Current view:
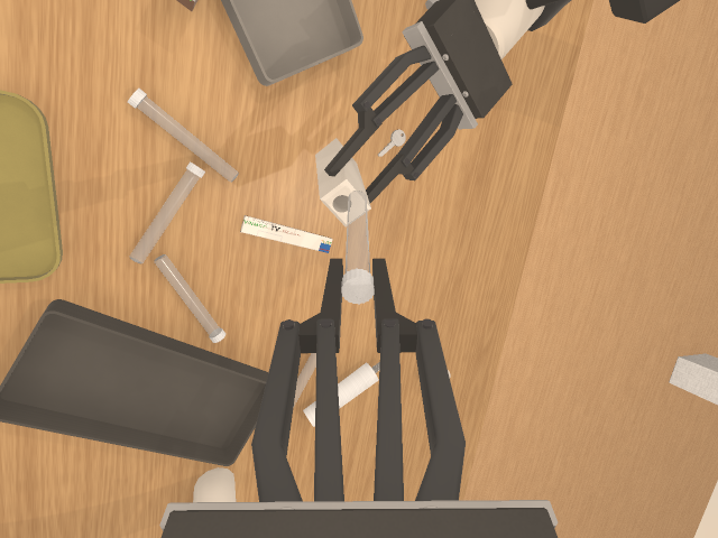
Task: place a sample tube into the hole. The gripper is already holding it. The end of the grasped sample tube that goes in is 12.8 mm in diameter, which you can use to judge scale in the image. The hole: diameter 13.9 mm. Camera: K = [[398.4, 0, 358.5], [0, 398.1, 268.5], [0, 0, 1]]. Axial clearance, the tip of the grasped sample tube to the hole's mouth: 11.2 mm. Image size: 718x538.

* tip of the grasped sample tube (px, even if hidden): [357, 198]
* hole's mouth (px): [342, 203]
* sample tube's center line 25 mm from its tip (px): [357, 214]
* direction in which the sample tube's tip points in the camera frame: [-0.01, -0.56, 0.83]
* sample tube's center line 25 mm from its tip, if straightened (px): [362, 215]
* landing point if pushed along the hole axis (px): [355, 191]

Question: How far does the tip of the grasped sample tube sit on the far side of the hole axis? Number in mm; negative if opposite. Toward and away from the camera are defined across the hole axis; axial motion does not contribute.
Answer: -7.2

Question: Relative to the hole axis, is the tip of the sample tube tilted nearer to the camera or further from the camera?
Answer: further

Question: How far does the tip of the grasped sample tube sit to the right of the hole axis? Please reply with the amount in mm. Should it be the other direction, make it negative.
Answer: 11.4

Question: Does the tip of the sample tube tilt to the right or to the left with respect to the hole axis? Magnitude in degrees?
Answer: 6 degrees right

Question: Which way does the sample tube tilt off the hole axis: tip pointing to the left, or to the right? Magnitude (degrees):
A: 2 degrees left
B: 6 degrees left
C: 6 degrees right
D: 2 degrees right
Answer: C
